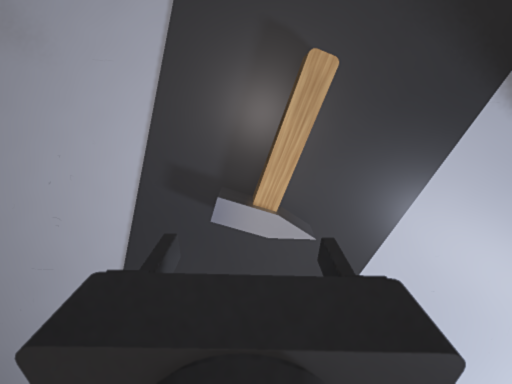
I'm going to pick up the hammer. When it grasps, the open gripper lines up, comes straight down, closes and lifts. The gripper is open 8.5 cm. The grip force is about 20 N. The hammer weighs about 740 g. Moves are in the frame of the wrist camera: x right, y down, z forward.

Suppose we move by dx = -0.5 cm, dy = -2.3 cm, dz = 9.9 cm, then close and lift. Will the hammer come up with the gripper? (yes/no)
no

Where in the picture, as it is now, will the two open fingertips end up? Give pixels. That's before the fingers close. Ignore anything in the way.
(208, 200) and (287, 202)

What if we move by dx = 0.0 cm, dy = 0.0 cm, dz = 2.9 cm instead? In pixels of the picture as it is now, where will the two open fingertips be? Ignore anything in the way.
(193, 235) and (306, 238)

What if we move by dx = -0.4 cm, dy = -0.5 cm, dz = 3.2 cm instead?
(190, 228) and (301, 231)

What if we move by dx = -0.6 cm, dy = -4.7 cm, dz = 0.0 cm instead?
(170, 168) and (308, 172)

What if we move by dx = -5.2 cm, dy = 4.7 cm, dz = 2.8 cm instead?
(123, 298) and (238, 300)
